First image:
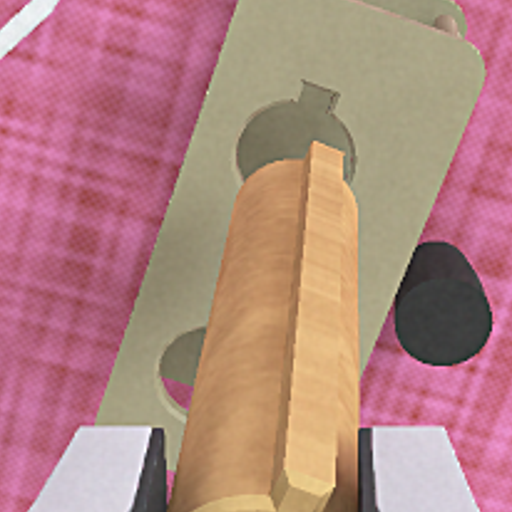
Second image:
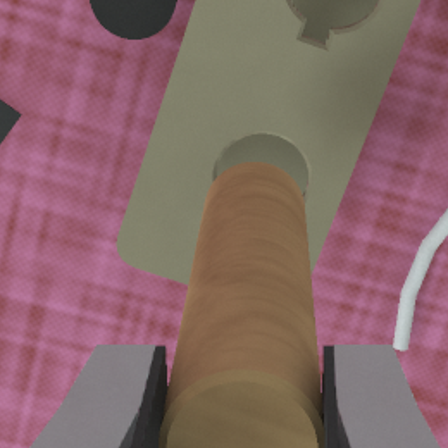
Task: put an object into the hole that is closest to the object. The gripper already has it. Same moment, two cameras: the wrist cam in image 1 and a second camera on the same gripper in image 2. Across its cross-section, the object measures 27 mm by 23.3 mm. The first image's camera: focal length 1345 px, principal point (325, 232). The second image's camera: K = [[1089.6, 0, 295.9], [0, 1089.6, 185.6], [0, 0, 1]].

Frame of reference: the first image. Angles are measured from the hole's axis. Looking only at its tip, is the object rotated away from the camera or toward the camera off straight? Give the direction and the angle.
Toward the camera, 2°
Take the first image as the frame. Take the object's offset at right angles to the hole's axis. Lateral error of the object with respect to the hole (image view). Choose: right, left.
Right
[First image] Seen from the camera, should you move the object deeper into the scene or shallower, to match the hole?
Shallower
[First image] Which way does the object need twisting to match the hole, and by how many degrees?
Counterclockwise, 3°
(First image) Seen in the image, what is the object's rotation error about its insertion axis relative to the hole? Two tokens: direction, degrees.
clockwise 3
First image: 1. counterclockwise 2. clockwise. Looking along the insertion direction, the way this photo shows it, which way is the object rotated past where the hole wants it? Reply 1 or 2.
2
